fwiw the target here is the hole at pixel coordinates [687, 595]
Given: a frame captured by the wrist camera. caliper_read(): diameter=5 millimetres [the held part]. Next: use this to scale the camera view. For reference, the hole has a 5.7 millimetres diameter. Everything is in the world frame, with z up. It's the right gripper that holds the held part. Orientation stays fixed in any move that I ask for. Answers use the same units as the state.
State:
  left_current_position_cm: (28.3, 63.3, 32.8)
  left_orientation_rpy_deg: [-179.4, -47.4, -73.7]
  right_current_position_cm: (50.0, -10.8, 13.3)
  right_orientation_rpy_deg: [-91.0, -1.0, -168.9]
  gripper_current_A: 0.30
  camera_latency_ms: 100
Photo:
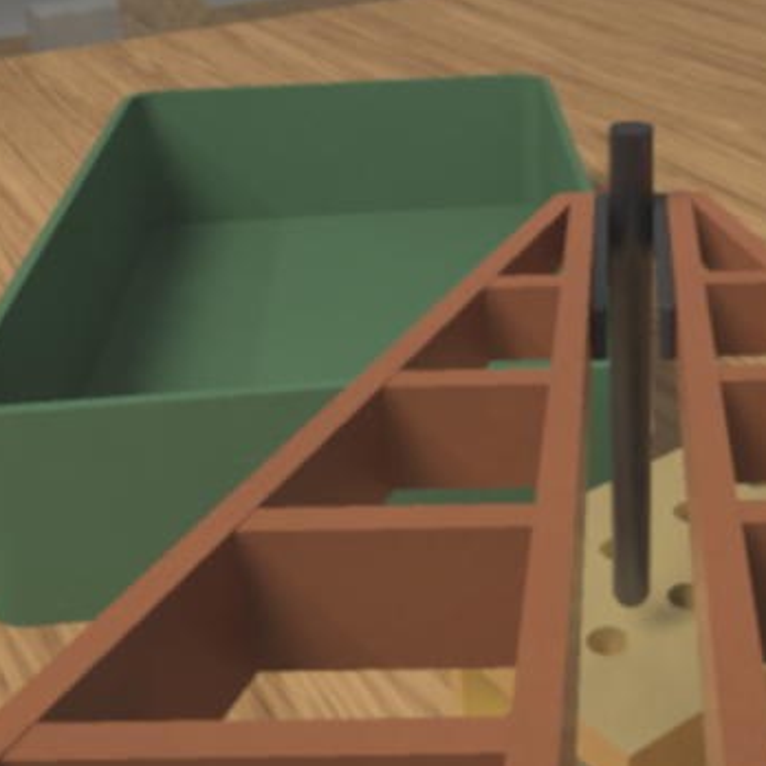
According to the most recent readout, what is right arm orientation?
[-91.0, -1.0, -168.9]
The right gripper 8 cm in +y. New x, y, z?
(50.0, -2.8, 13.3)
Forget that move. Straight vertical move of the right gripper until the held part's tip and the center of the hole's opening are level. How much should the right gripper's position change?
(0.0, 0.0, -0.5)
